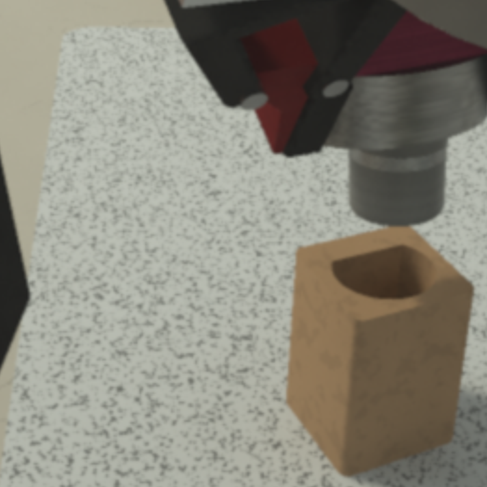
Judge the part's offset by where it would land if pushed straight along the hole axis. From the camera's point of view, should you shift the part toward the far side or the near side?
The far side
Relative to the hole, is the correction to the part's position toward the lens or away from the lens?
Away from the lens
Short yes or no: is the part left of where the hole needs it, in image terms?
No
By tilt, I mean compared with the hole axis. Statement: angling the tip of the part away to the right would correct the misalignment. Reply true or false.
false
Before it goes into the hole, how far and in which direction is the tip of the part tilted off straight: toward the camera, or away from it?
4° toward the camera
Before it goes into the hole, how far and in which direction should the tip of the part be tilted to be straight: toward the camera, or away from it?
4° away from the camera
